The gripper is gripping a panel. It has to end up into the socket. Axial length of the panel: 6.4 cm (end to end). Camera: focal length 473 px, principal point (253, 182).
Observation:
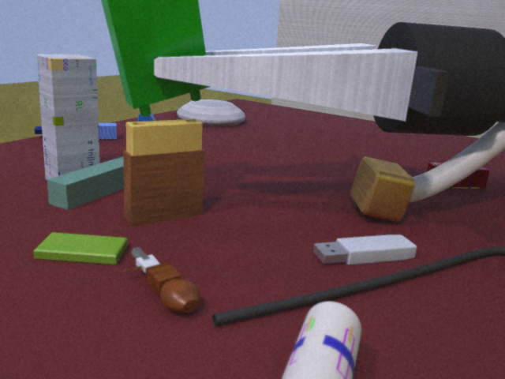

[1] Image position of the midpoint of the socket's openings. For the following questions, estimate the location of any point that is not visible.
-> (165, 122)
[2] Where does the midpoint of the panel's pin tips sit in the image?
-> (171, 107)
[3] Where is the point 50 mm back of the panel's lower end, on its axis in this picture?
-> (152, 6)
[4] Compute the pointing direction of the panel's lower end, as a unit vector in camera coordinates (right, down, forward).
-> [0.09, 0.85, 0.52]
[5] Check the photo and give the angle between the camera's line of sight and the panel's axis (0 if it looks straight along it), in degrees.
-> 68.7°
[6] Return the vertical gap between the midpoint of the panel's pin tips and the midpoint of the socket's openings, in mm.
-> 6.1 mm
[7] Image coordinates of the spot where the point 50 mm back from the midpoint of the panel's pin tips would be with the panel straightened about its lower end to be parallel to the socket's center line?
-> (173, 4)
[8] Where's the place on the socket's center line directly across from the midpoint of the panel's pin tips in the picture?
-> (165, 110)
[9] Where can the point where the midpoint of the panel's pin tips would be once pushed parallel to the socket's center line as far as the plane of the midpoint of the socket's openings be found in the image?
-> (171, 118)
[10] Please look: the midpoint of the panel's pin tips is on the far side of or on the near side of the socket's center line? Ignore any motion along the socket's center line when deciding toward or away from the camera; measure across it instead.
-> Far side
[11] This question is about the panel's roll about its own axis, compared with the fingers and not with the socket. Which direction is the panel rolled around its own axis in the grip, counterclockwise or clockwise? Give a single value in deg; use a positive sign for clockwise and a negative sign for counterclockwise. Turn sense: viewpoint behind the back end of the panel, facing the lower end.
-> -21.7
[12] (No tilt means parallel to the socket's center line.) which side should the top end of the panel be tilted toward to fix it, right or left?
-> right
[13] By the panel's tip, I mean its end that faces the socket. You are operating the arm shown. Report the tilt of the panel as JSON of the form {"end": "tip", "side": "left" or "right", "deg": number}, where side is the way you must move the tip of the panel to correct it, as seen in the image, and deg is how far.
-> {"end": "tip", "side": "left", "deg": 11.3}
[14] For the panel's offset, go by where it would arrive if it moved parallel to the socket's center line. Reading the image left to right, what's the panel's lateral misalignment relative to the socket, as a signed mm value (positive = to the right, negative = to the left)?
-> +3.1 mm
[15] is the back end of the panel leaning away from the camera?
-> no
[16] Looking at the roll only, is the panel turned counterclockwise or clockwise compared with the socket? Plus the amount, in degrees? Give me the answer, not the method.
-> Clockwise, 1.1°
